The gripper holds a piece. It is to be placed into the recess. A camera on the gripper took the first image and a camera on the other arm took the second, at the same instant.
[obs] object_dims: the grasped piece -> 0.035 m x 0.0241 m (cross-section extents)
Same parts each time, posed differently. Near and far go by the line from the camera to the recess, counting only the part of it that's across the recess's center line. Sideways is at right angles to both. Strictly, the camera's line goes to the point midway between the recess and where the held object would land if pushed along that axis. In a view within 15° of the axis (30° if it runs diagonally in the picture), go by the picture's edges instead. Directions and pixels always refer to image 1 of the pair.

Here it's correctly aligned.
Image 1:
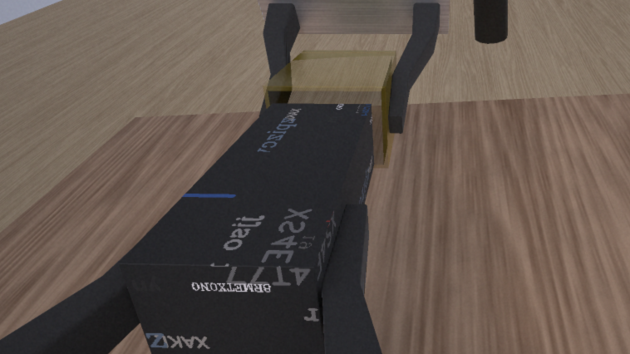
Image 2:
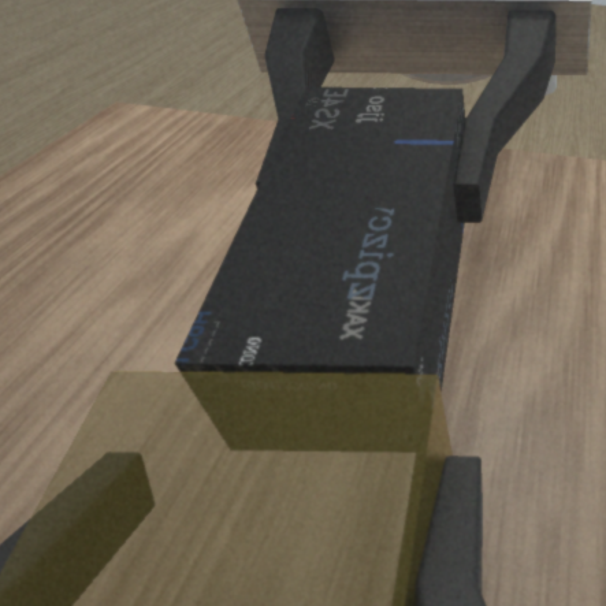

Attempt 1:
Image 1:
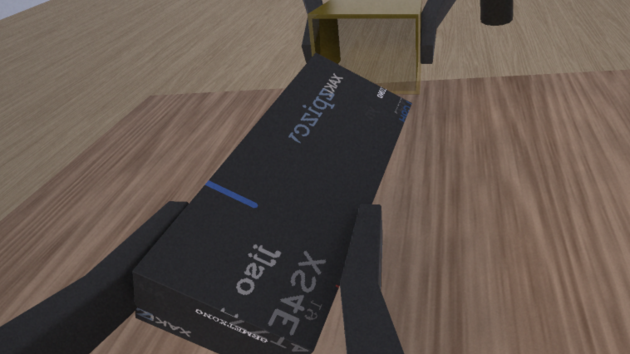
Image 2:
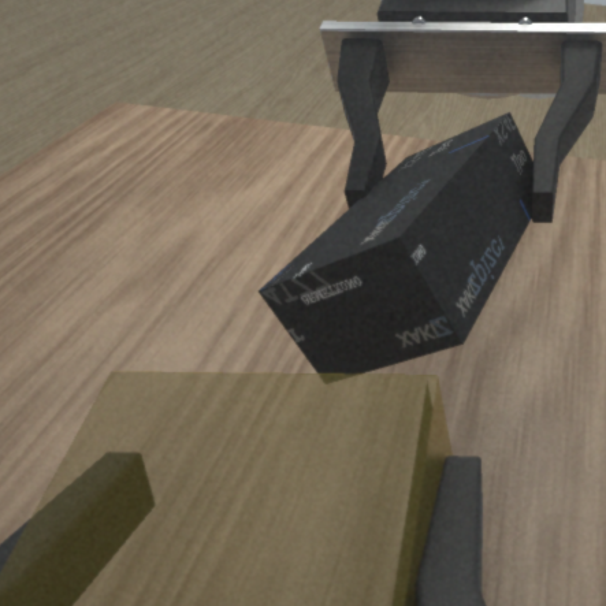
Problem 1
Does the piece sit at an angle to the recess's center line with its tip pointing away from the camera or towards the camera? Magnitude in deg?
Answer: 18 degrees towards
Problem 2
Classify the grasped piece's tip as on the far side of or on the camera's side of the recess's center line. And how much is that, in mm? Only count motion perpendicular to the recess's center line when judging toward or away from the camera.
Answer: 7.0 mm to the far side
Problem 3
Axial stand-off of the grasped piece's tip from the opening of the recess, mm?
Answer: 32.2 mm

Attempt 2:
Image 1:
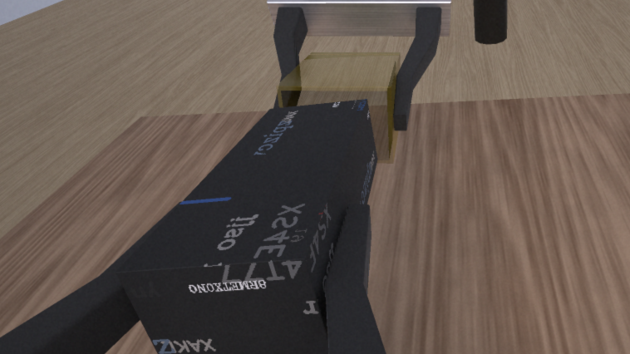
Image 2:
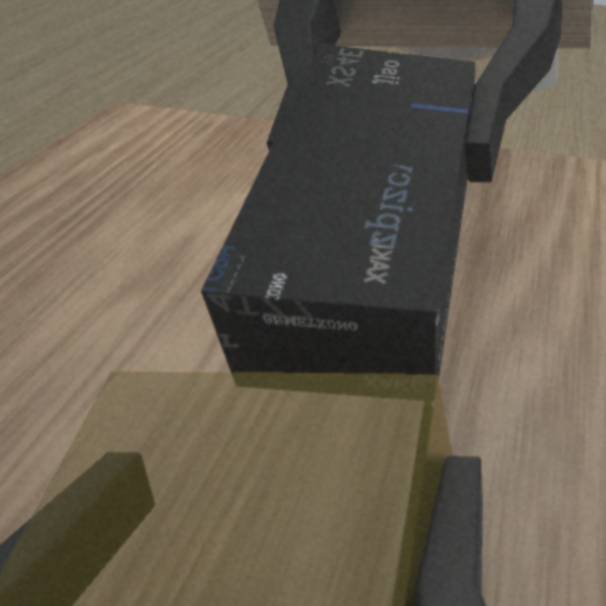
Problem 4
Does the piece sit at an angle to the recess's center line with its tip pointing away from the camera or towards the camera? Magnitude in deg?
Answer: 0 degrees
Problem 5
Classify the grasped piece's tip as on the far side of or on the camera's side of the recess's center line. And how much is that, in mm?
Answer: 2.4 mm to the camera's side
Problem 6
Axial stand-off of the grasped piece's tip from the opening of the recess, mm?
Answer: 14.4 mm

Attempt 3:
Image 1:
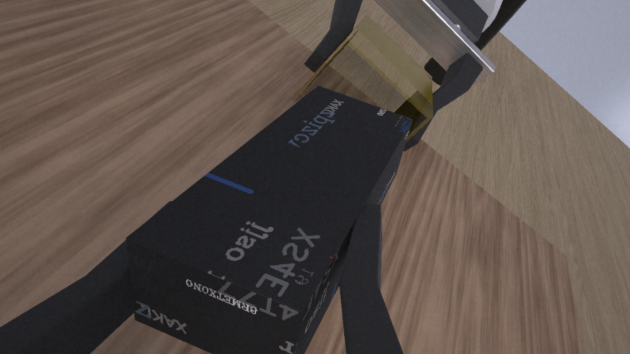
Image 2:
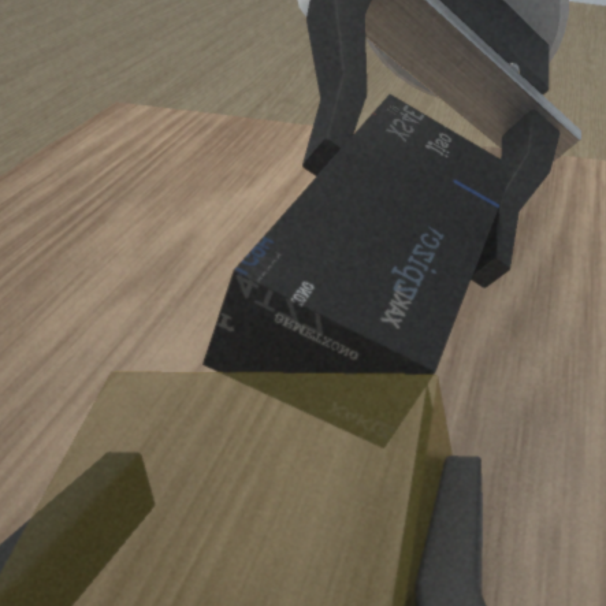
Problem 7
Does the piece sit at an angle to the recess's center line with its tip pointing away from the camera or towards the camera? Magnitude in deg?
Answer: 7 degrees towards
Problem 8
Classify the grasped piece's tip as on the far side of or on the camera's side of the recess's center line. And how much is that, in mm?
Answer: 2.3 mm to the far side
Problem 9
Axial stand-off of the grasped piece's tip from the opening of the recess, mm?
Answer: 14.6 mm

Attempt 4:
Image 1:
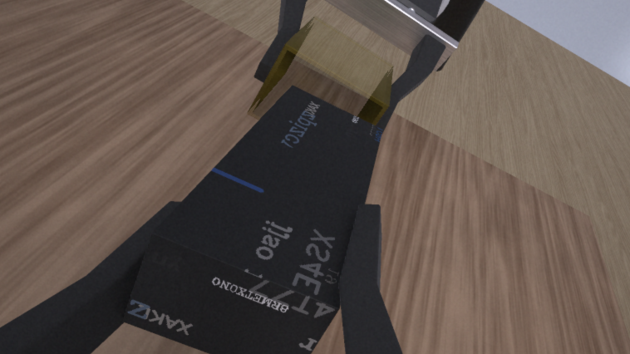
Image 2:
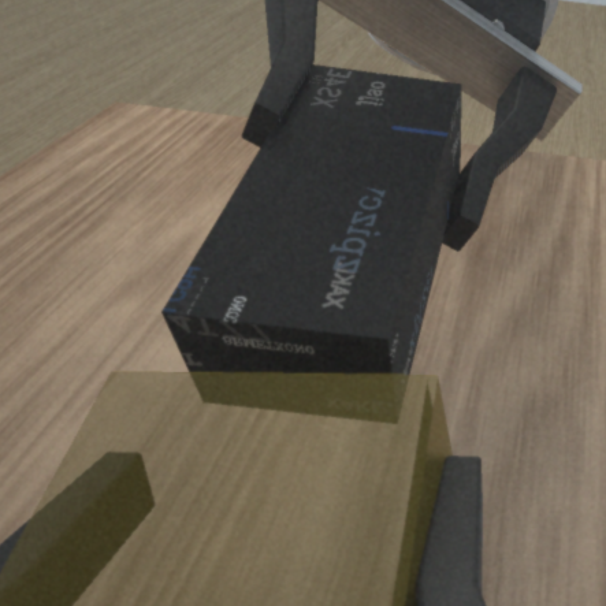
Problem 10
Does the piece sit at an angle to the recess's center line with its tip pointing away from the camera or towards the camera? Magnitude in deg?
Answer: 0 degrees
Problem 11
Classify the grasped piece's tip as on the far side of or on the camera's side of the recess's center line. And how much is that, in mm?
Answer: 1.5 mm to the far side
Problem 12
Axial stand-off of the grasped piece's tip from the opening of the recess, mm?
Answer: 12.9 mm

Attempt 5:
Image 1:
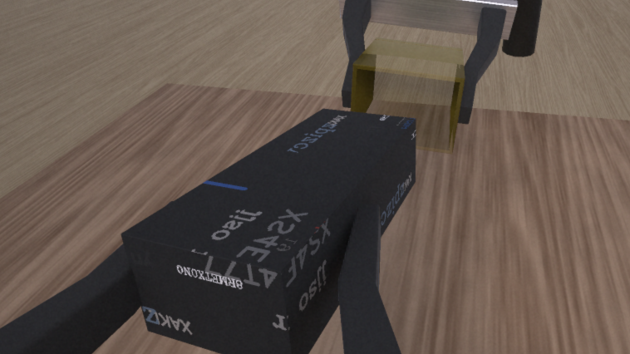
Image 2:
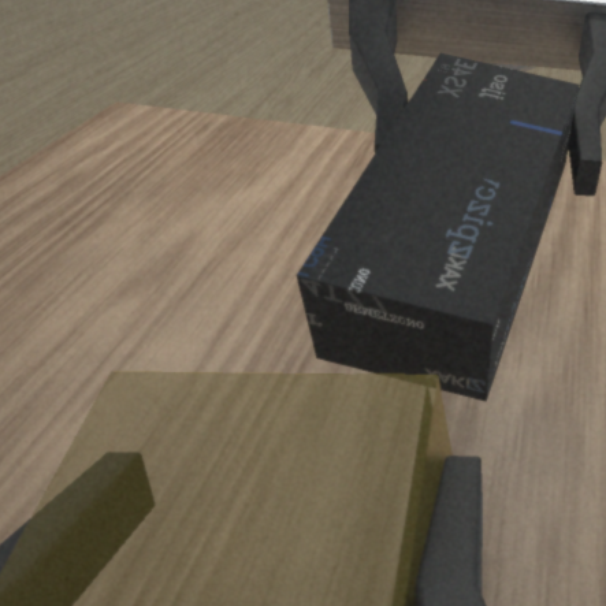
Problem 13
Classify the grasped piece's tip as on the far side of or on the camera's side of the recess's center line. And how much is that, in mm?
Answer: 7.5 mm to the far side
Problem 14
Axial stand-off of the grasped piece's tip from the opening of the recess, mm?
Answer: 23.7 mm
